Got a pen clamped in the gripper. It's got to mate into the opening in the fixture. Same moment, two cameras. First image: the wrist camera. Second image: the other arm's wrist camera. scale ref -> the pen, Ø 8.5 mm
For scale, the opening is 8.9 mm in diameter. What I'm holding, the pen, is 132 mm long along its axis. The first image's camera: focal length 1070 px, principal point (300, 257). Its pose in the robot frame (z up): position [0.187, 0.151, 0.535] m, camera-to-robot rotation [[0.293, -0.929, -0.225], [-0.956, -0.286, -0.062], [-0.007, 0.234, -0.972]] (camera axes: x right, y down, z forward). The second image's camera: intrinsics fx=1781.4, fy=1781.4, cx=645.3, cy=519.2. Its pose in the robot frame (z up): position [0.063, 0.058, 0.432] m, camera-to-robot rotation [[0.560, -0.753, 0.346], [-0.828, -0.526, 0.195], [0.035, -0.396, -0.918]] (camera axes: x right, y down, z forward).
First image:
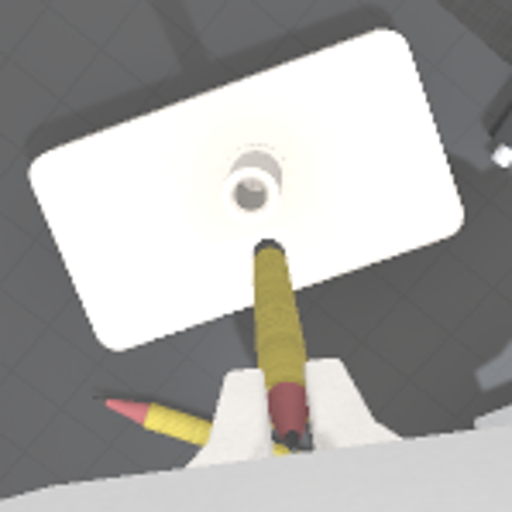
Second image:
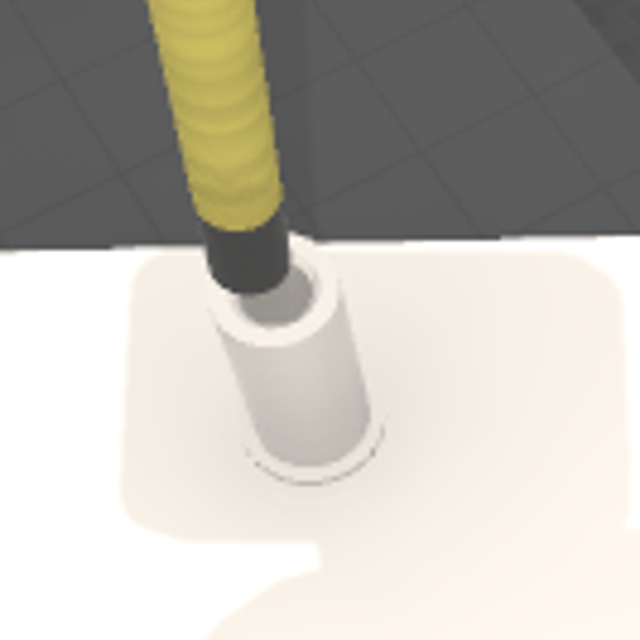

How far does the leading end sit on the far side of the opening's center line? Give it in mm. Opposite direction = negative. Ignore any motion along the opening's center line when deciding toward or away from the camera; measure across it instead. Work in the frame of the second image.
-12.0

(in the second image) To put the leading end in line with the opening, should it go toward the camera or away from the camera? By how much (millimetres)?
Away, 12.0 mm

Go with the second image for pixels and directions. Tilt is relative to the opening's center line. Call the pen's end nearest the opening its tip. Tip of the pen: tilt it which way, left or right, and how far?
4° to the right

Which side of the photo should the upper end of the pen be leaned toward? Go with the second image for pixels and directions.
The left.
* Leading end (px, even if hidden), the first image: (268, 253)
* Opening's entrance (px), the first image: (250, 195)
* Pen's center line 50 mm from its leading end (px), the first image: (274, 302)
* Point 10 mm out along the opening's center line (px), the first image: (248, 202)
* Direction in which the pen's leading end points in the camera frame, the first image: [-0.06, -0.21, 0.98]
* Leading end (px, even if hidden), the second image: (250, 265)
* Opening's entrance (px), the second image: (273, 288)
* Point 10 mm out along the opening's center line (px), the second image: (260, 243)
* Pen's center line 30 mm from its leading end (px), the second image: (217, 85)
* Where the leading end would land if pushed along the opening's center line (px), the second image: (286, 377)
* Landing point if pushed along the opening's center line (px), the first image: (271, 233)
